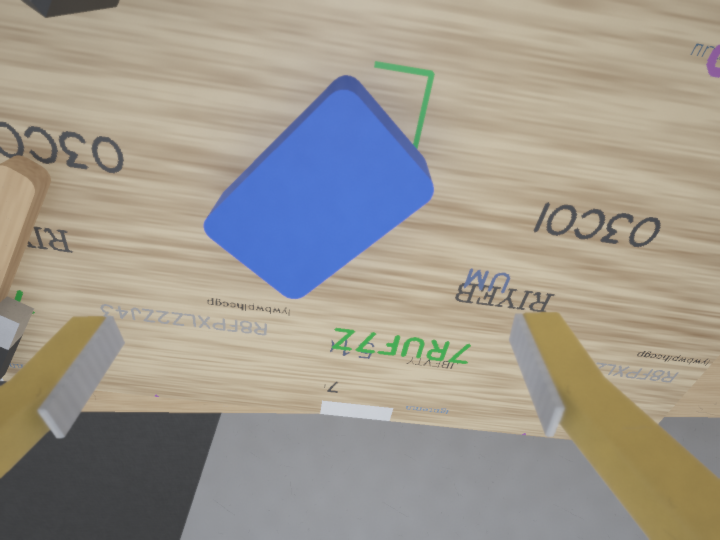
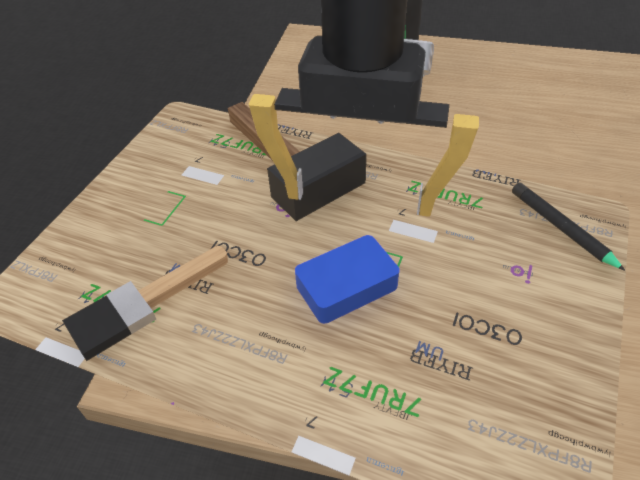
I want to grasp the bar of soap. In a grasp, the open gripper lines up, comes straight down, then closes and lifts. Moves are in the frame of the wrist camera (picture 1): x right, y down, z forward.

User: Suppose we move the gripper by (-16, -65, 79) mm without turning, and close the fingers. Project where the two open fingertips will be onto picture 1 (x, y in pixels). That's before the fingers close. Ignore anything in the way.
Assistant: (183, 157) and (410, 153)

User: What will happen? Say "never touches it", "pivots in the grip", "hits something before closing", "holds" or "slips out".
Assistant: hits something before closing
